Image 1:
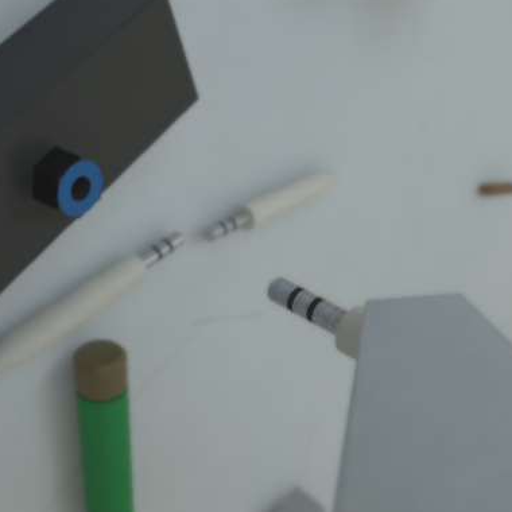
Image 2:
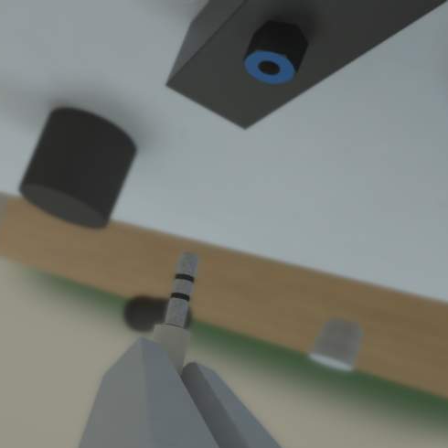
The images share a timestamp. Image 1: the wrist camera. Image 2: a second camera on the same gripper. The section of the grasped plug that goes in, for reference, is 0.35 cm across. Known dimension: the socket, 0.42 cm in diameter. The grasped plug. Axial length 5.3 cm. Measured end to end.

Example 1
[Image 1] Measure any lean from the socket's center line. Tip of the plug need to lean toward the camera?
Yes
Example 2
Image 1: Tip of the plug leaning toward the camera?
No
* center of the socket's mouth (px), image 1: (80, 188)
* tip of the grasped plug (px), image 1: (274, 287)
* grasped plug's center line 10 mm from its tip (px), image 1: (328, 316)
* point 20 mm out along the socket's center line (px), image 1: (176, 232)
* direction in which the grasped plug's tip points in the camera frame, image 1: [-0.70, -0.39, 0.60]
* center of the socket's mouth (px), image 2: (269, 67)
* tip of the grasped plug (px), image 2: (190, 255)
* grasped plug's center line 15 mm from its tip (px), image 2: (171, 334)
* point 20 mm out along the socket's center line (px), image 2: (229, 166)
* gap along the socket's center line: 38.2 mm
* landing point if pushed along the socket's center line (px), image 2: (267, 63)
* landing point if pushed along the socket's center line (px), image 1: (79, 196)
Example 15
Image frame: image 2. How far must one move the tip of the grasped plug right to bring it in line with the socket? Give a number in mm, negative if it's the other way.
0.6
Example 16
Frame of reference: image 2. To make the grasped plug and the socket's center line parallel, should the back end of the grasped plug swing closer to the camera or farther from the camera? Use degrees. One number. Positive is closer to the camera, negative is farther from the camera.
-4
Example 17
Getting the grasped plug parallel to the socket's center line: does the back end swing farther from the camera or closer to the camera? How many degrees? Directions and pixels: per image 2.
farther, 4°
